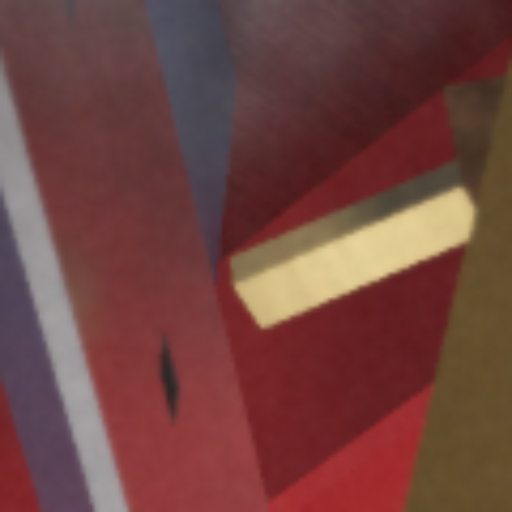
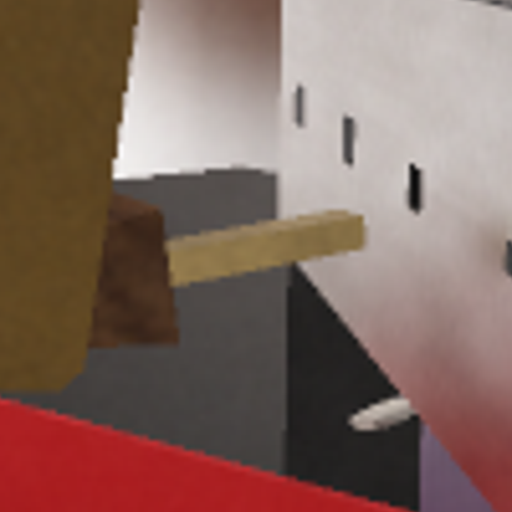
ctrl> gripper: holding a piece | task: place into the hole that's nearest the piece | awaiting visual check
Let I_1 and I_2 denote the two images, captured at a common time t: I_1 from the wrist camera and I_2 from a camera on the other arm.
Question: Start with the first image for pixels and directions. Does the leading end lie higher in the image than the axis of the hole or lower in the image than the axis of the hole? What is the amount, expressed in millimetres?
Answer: higher, 4.0 mm
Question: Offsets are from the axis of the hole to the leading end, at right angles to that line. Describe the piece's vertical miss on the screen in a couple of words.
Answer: Too far up
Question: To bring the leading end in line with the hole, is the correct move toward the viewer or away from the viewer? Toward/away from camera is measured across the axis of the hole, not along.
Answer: away
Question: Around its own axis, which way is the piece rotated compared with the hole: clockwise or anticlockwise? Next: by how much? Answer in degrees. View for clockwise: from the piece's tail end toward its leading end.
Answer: Hard to tell from this view: somewhere between 5° clockwise and 25° anticlockwise. A closer look or another angle would help.
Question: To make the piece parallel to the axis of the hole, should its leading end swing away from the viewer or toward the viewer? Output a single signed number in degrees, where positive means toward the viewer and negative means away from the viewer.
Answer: 6
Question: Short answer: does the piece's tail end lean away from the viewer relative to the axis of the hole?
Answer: no
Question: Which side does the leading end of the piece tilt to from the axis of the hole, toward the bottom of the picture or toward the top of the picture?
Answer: down
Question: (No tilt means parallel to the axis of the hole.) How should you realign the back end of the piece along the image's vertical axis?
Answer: Tilt it down
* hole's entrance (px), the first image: (169, 379)
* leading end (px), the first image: (245, 293)
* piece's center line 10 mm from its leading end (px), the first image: (418, 218)
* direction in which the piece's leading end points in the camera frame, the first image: [-0.91, 0.40, 0.04]
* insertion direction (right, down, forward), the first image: [-0.99, 0.11, 0.01]
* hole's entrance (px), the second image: (414, 188)
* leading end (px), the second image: (354, 228)
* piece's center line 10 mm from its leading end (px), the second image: (205, 256)
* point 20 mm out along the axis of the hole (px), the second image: (101, 184)
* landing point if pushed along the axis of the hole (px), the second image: (424, 228)
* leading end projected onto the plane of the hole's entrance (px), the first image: (160, 302)
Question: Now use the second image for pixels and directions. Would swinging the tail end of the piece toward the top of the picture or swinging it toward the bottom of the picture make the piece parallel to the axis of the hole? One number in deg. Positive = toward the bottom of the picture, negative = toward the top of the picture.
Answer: -10
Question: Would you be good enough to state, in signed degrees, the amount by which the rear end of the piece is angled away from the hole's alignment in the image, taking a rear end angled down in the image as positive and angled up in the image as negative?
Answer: +10°
